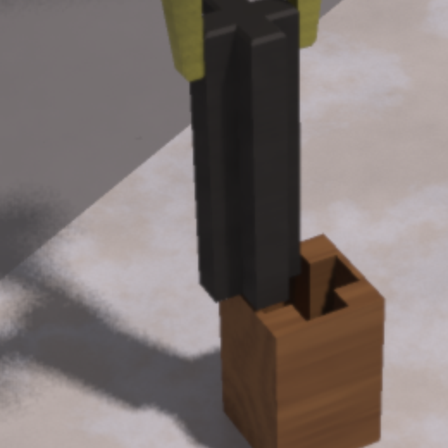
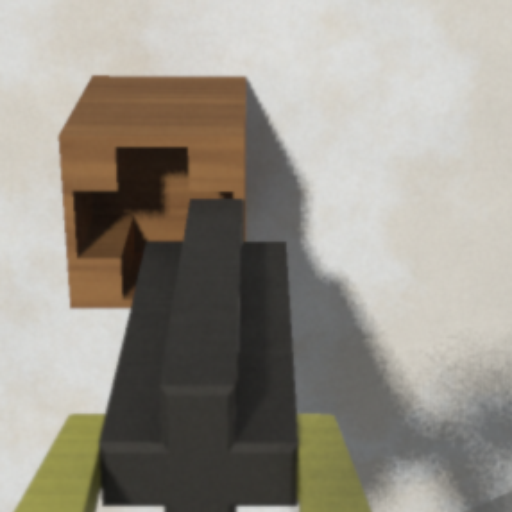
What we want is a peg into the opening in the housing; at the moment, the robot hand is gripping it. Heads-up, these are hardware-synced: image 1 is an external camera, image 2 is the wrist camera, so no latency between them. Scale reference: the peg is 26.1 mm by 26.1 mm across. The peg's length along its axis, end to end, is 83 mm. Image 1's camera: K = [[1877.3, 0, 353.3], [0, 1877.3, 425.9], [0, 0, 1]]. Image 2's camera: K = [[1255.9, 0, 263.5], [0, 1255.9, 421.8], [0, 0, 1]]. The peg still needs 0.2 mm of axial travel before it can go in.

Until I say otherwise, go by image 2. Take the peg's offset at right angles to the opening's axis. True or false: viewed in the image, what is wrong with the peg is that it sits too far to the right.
True
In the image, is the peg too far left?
No
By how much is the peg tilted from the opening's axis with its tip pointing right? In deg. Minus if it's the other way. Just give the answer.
0
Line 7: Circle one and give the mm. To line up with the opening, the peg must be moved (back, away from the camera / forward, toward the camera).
Forward, toward the camera, 5.4 mm
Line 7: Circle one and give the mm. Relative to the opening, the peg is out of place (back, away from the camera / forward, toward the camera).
Back, away from the camera, 5.4 mm
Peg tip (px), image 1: (250, 281)
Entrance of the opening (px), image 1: (300, 283)
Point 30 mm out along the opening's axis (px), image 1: (300, 193)
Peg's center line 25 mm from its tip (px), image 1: (248, 206)
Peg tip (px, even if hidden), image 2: (216, 263)
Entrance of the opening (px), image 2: (154, 225)
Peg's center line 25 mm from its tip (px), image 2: (212, 313)
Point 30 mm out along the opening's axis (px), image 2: (141, 282)
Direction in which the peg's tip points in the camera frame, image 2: [0.00, -0.45, 0.89]
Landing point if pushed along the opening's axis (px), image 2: (216, 263)
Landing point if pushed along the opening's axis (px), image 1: (250, 281)
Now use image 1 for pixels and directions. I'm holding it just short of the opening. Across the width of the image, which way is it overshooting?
To the left.
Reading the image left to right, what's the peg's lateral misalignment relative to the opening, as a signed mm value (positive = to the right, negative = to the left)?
-13.8 mm
